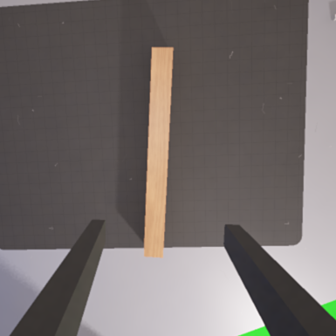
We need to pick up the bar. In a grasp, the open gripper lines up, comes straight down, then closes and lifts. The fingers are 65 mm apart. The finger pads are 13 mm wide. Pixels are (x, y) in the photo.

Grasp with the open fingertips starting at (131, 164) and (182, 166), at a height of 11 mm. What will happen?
It's held firmly, and lifts cleanly.
